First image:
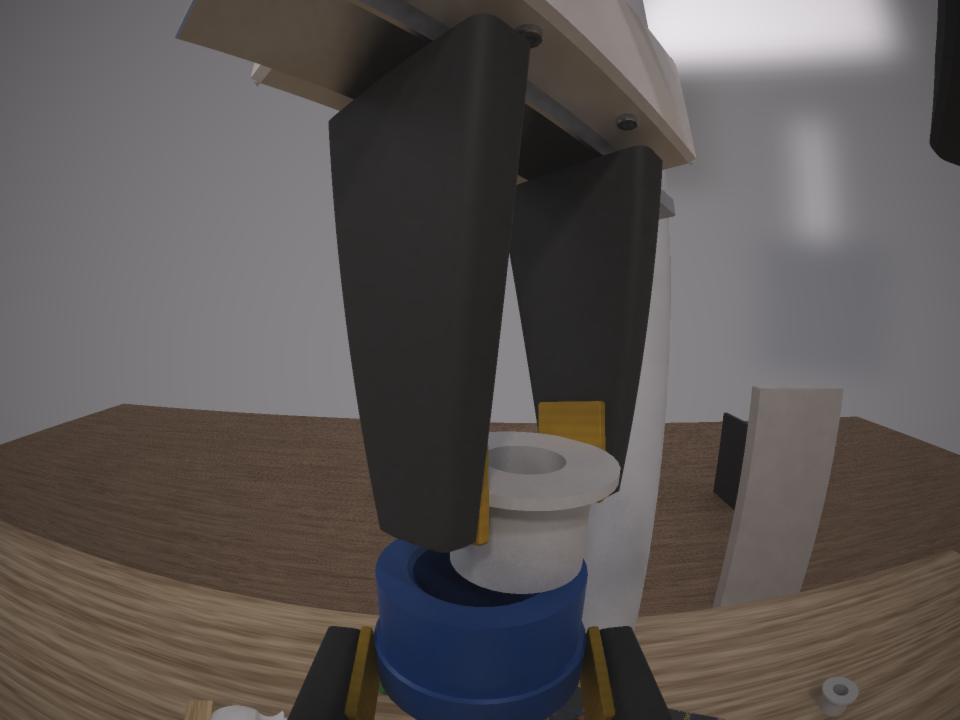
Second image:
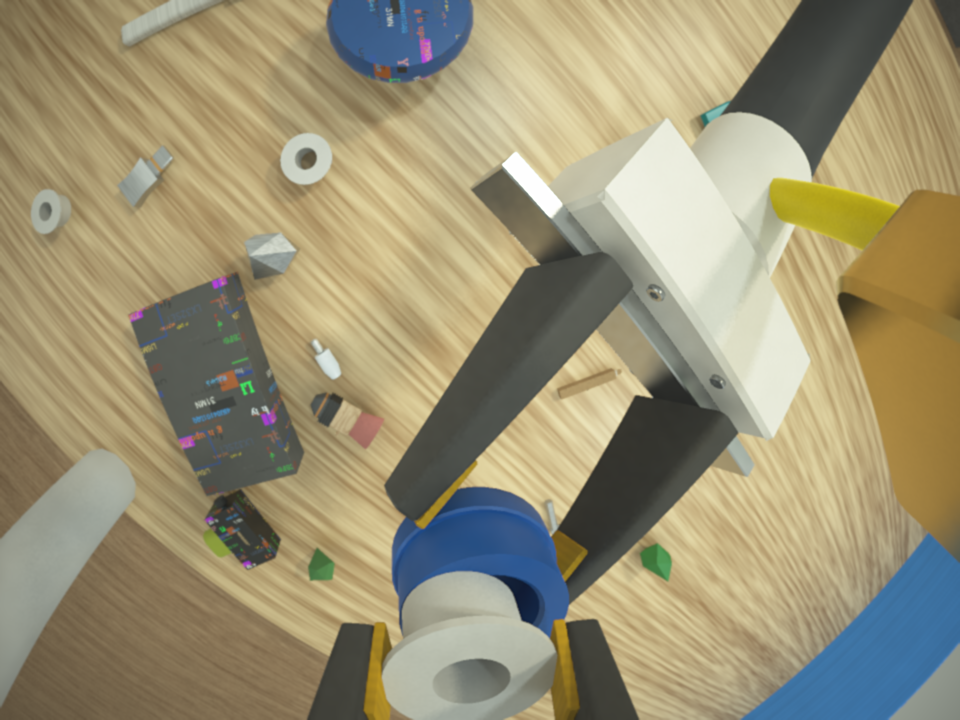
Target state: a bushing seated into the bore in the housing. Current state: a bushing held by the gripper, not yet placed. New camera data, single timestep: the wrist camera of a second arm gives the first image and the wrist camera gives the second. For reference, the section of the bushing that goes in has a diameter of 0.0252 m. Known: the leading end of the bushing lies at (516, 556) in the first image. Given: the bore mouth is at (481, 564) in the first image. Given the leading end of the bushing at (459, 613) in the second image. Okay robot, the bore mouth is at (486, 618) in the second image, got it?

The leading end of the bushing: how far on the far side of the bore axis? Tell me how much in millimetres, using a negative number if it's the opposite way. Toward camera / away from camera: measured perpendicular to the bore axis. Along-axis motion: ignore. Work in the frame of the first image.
2.5
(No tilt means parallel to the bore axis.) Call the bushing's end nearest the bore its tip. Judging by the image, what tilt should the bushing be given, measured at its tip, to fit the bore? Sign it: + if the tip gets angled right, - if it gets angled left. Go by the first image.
2°
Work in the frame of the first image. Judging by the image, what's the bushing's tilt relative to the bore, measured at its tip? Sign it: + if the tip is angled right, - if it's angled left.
-2°
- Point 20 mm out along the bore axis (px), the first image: (483, 465)
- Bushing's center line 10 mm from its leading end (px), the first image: (520, 509)
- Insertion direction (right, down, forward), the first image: [-0.02, 0.99, 0.11]
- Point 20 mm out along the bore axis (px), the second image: (502, 687)
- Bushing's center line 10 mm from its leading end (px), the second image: (465, 645)
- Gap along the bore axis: 0.6 mm
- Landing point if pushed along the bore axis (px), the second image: (458, 611)
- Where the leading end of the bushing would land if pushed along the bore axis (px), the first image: (516, 558)
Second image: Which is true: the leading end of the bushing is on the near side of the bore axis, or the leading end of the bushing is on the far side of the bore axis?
Near side
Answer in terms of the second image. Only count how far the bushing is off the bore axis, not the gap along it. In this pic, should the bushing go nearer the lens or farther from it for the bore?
Farther
